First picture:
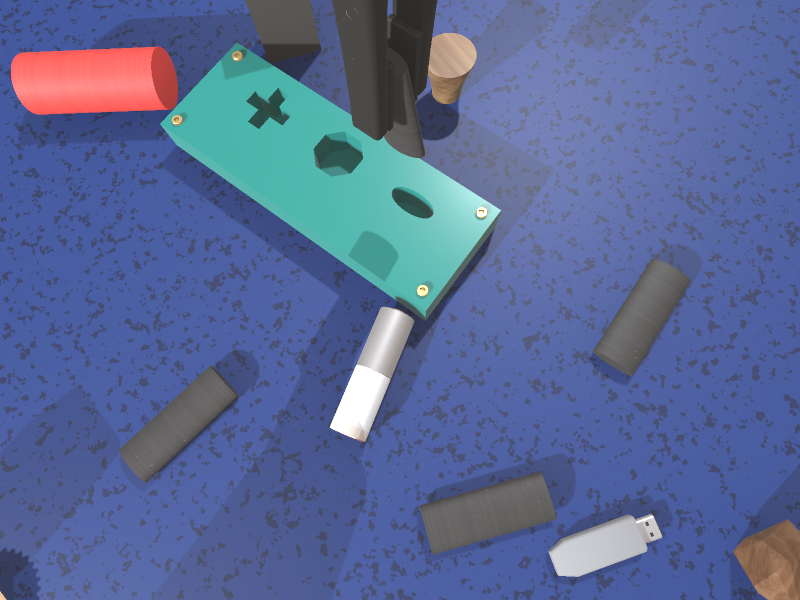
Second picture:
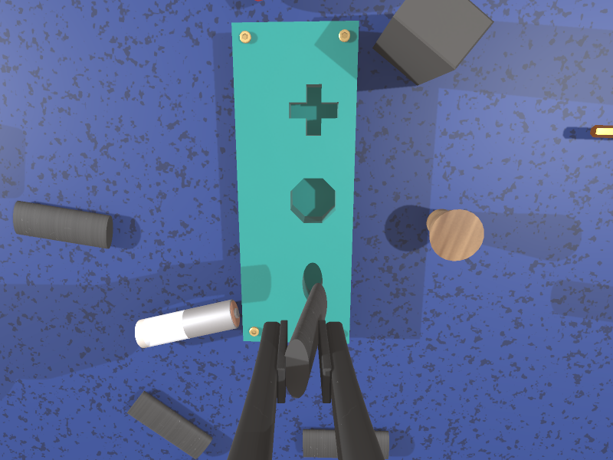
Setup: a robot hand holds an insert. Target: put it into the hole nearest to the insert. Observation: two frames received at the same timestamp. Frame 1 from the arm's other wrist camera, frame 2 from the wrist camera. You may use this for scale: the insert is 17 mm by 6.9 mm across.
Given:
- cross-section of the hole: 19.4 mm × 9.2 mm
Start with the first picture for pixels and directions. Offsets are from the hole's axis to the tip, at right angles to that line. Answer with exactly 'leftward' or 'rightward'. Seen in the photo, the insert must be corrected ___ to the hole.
rightward
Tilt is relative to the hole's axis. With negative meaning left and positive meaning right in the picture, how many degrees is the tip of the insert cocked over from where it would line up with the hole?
6°
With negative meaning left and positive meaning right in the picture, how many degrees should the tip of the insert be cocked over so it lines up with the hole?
-6°
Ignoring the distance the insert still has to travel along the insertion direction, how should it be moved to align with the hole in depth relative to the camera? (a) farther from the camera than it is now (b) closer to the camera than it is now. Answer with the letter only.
b
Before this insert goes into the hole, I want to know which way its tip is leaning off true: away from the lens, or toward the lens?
Away from the lens
